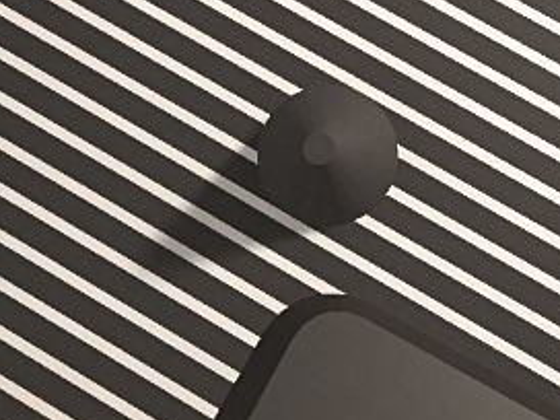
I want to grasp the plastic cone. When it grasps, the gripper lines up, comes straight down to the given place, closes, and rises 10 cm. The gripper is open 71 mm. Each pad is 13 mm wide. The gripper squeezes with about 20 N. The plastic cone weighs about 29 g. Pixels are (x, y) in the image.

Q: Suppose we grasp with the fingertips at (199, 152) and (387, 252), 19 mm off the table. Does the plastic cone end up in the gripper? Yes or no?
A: No
